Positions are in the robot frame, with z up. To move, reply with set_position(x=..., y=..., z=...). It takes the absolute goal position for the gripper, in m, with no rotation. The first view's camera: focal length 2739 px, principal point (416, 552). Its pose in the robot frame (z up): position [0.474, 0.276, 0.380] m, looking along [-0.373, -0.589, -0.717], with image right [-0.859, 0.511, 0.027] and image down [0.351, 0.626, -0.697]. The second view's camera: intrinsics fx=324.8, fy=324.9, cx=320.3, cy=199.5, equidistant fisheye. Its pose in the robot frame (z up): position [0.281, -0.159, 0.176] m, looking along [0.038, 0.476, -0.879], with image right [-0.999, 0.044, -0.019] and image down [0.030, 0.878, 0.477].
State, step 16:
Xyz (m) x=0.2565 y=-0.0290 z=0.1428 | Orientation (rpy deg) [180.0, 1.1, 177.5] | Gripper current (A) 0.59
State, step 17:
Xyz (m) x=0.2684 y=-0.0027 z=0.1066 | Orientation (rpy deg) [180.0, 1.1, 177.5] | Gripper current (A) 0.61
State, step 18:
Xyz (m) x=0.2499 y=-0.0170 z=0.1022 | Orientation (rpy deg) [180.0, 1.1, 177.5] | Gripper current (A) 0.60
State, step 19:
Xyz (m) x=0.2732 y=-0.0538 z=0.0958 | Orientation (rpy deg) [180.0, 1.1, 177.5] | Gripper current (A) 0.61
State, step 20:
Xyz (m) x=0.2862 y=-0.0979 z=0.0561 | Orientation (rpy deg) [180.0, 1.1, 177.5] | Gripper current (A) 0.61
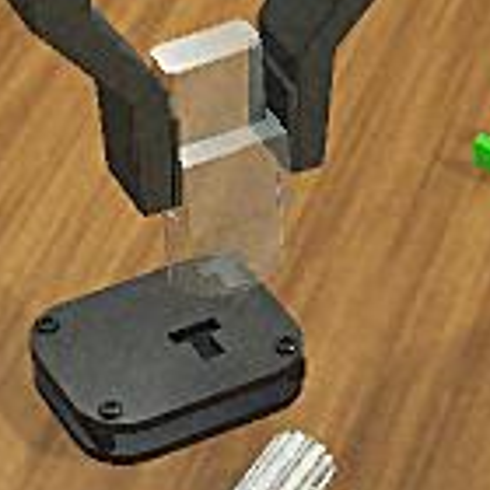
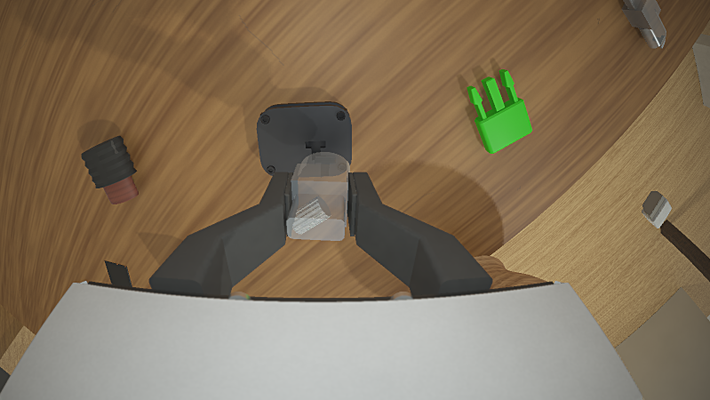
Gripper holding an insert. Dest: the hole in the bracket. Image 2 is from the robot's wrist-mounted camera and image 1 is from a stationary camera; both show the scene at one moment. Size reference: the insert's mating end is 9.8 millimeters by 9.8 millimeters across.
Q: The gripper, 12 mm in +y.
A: set_position(x=0.2862, y=-0.0859, z=0.0561)

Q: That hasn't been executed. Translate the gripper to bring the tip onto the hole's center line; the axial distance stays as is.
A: set_position(x=0.2917, y=-0.1000, z=0.0561)

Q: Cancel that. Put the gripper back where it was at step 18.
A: set_position(x=0.2499, y=-0.0170, z=0.1022)
